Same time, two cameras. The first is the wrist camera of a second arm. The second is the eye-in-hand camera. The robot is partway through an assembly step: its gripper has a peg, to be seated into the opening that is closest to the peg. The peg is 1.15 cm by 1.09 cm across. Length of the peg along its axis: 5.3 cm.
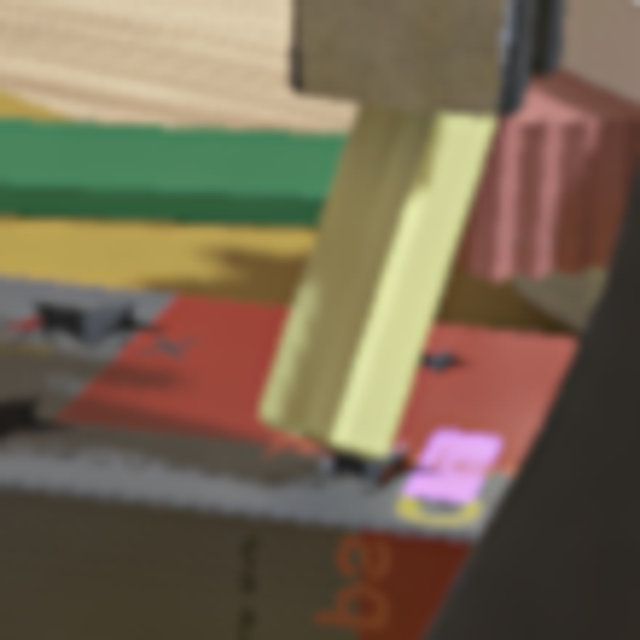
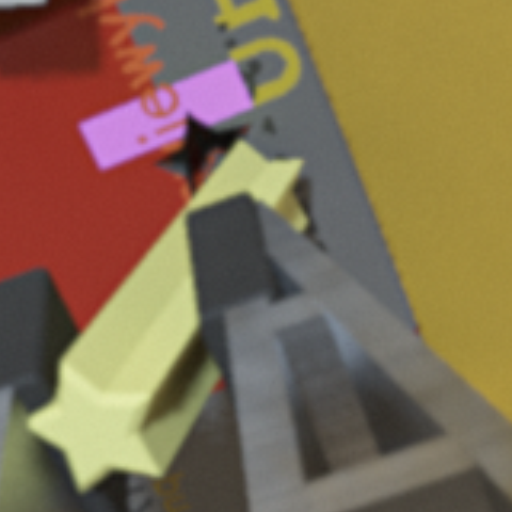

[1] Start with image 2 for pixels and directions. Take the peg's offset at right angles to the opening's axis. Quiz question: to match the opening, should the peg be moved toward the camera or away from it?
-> Toward it
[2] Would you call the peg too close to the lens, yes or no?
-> No
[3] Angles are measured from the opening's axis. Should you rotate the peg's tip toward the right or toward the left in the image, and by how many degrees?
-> Toward the left, 18.7°
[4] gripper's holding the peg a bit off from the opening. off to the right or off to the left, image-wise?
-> to the right
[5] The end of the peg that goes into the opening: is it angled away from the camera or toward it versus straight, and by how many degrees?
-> Away from the camera, 9.7°
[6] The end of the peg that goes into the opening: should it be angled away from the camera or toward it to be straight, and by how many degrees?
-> Toward the camera, 9.7°
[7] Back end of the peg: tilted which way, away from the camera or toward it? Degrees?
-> Toward the camera, 9.7°
